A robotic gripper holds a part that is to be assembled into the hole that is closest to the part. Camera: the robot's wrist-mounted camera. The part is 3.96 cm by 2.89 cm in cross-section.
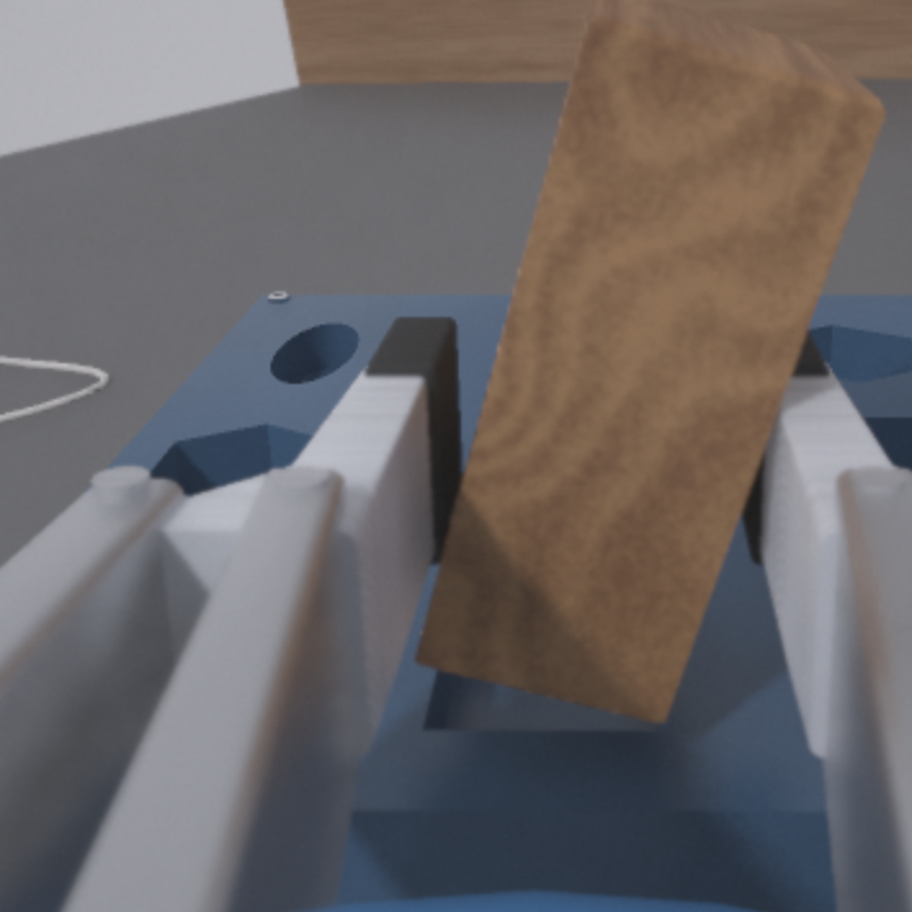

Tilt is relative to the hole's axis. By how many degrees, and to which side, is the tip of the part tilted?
16° to the left
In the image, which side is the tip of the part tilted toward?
Left
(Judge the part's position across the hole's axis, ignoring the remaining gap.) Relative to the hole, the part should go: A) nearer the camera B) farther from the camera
B
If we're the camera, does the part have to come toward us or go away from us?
away from us
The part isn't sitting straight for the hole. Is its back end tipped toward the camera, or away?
Toward
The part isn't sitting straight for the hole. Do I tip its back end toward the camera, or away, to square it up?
Away
